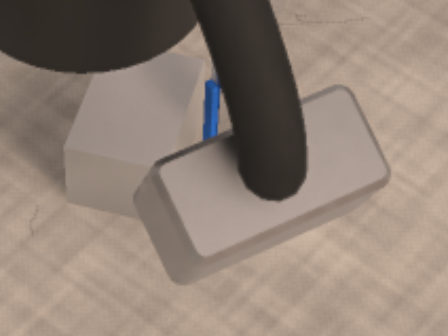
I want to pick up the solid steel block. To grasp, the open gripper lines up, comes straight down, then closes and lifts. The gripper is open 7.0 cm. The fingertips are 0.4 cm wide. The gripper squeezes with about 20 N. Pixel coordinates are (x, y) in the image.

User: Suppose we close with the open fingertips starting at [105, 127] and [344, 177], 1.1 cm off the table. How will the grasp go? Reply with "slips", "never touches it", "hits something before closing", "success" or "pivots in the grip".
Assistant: hits something before closing
